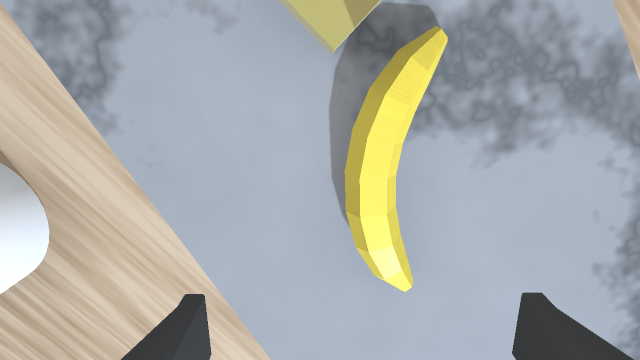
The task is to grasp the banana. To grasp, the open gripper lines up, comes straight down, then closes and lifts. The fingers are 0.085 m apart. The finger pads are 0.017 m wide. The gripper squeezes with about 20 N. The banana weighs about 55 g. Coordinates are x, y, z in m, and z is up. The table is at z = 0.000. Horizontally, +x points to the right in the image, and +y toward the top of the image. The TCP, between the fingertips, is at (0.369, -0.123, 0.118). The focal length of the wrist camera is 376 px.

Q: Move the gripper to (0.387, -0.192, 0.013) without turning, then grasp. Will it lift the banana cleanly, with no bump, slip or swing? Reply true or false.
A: false

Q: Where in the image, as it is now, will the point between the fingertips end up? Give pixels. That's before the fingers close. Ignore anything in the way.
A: (369, 305)

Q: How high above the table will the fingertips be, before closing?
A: 0.013 m
